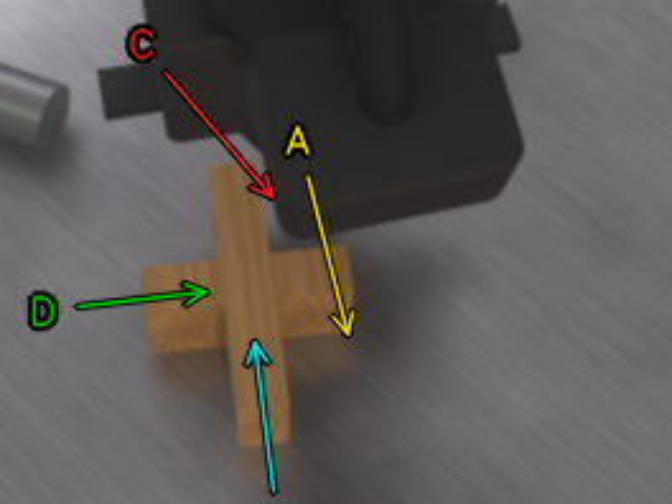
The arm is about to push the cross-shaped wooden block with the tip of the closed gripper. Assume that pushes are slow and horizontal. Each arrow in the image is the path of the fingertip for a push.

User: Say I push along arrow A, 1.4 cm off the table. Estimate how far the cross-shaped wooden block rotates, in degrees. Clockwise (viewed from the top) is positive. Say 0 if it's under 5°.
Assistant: 37
